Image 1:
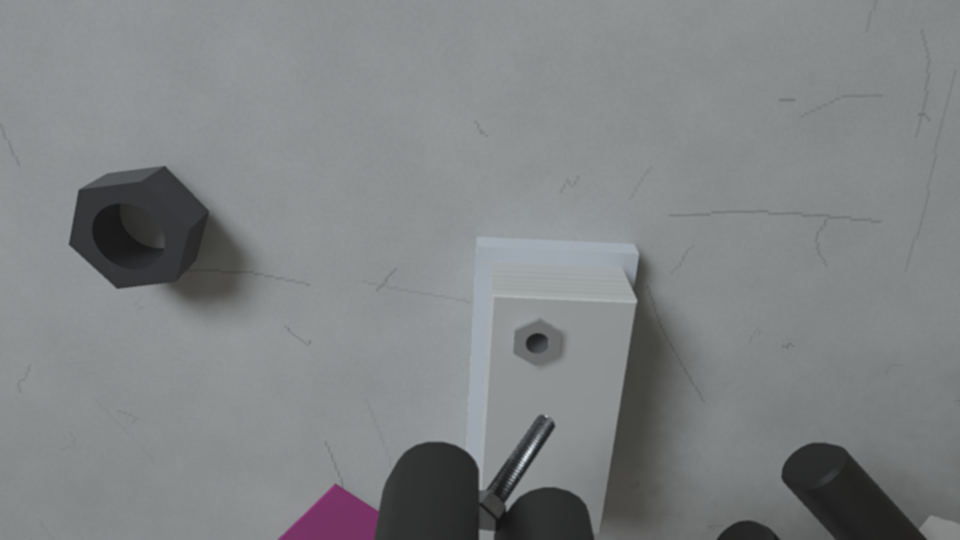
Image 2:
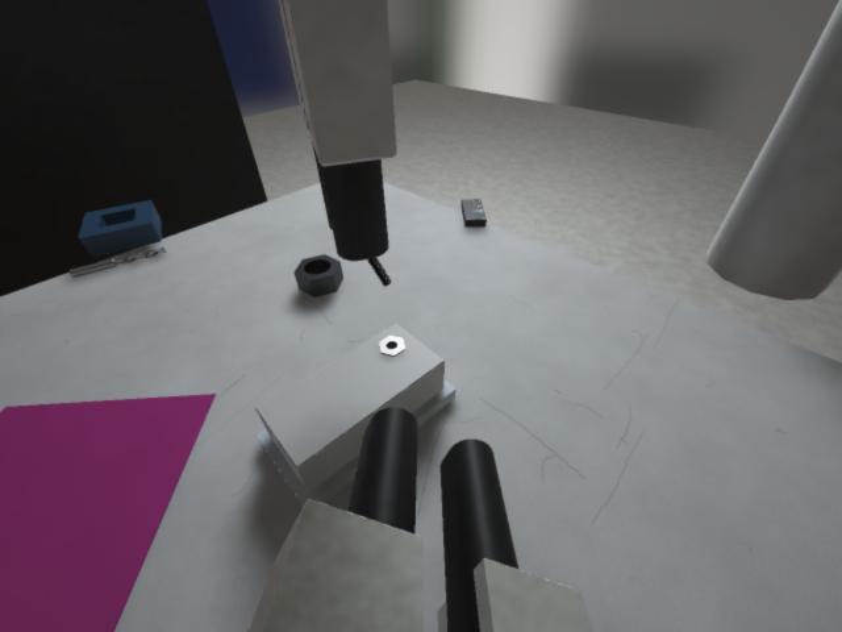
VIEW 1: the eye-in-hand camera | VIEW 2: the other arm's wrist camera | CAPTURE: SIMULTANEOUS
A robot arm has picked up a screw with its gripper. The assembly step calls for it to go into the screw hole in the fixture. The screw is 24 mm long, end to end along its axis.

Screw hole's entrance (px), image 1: [537, 343]
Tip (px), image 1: [546, 422]
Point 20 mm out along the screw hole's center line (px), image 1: [544, 393]
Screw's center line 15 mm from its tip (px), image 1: [507, 478]
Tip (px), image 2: [388, 284]
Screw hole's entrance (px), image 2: [391, 345]
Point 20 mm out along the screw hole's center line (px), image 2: [388, 311]
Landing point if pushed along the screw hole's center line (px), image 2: [393, 341]
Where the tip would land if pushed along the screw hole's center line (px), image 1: [533, 335]

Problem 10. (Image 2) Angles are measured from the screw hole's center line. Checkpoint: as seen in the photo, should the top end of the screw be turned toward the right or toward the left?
right

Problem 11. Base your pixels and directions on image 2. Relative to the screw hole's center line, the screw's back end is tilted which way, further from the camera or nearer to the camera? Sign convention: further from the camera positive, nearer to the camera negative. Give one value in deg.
20

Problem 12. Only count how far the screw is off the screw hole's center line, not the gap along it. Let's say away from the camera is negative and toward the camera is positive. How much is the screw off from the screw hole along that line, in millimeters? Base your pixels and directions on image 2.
-1.9 mm

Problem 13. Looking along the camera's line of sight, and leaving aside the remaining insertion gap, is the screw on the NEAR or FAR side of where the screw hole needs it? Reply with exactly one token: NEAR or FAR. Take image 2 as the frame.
FAR

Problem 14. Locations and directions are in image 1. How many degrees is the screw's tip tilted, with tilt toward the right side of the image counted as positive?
32°

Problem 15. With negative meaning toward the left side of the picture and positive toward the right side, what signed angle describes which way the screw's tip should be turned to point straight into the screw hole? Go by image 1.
-32°

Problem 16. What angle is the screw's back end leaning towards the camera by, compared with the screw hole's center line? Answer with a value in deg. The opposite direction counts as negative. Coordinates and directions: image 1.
-5

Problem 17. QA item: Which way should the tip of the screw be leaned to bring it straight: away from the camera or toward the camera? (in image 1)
The tip should be leaned 5° away from the camera.
